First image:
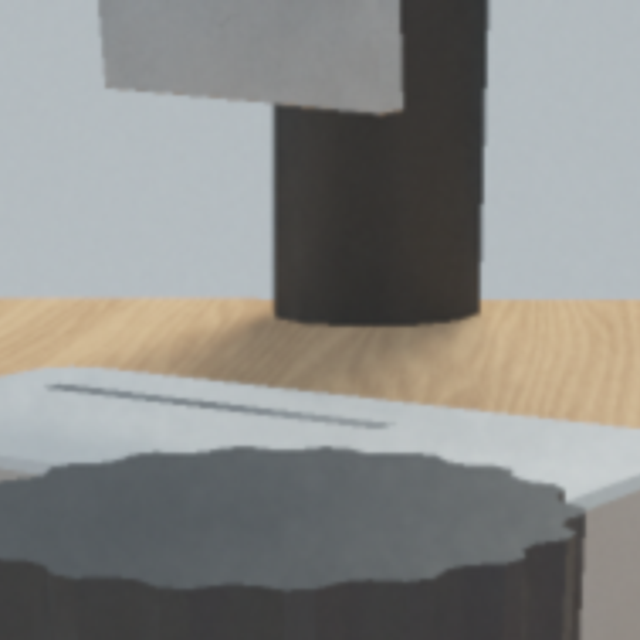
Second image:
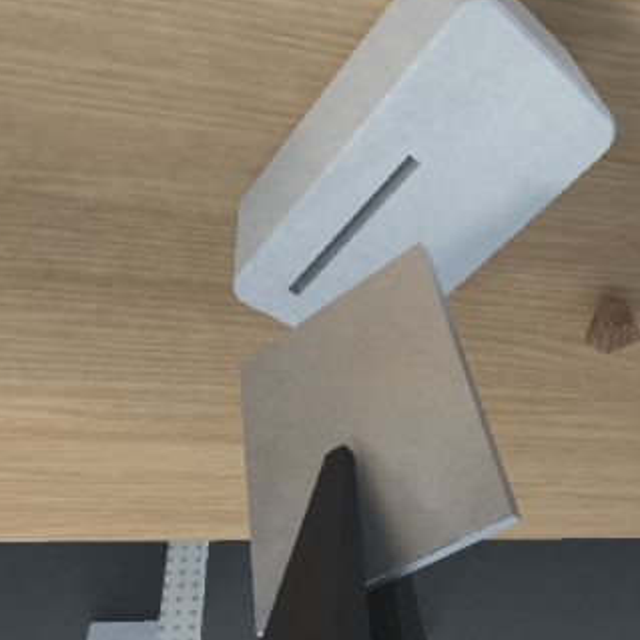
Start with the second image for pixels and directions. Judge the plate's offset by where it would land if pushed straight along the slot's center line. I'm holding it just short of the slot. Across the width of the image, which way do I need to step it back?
To the right.
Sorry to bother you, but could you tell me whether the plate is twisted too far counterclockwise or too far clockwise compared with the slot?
Clockwise
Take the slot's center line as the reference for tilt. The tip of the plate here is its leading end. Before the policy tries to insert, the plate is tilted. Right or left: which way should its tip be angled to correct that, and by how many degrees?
Right, 5 degrees
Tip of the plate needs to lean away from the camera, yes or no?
Yes
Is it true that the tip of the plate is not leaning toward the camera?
No
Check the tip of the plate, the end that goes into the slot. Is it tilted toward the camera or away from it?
Toward the camera
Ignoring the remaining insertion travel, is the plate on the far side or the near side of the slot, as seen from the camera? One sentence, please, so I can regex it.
It is on the near side.
